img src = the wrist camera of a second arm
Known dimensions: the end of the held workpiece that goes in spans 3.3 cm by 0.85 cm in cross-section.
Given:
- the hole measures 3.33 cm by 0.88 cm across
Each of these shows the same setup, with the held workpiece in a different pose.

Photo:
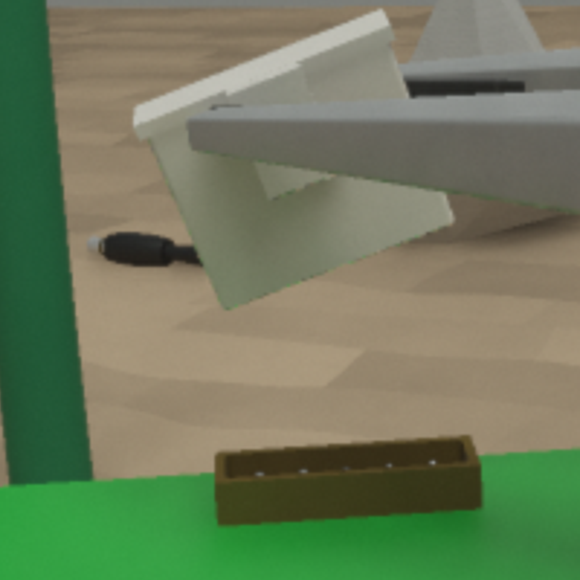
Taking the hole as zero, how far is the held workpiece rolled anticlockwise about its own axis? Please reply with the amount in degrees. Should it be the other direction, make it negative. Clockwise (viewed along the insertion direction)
0.9

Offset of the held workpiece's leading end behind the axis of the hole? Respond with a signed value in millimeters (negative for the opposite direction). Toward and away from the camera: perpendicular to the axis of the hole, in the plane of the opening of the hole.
3.5

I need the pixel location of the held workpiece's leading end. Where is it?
(336, 257)

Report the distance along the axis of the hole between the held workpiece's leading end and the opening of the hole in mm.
27.7 mm

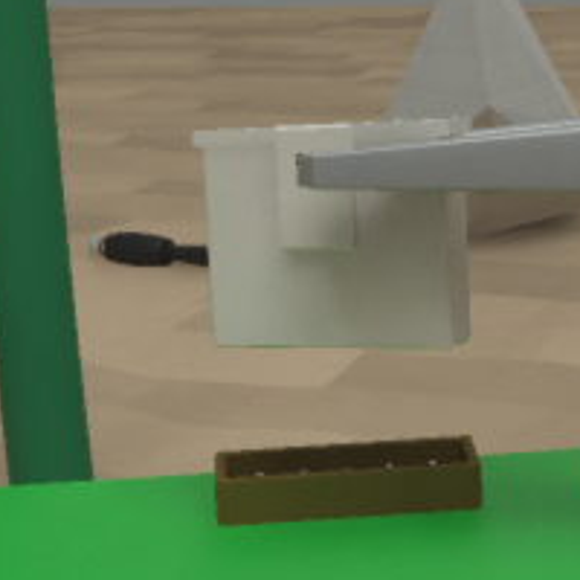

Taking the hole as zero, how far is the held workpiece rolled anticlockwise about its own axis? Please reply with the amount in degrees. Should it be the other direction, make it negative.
-25.5

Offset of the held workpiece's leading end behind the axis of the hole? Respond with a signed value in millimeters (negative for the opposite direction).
-8.7

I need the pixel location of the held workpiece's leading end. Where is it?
(340, 343)

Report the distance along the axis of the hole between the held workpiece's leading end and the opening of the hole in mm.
19.4 mm

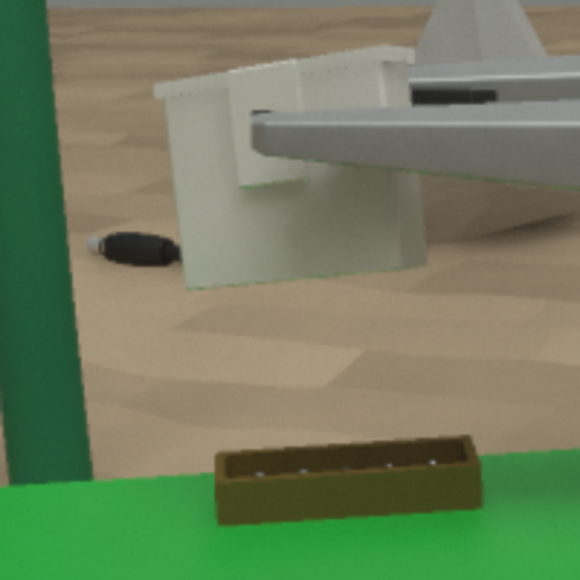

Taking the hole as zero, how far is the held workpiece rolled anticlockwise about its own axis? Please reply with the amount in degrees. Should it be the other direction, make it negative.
-29.6

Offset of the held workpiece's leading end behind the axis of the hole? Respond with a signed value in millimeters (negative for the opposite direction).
-0.1

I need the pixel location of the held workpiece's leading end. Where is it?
(304, 278)

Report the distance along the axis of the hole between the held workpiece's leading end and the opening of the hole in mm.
26.0 mm

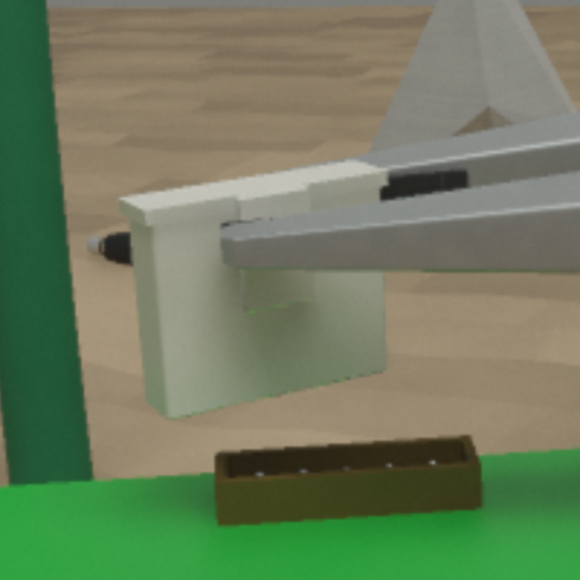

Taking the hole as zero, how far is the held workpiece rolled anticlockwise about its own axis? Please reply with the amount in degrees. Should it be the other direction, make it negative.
25.3

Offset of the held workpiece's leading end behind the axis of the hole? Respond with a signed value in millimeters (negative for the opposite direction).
-0.1

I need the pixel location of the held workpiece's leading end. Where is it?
(268, 386)

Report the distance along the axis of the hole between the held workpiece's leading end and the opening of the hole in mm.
11.1 mm
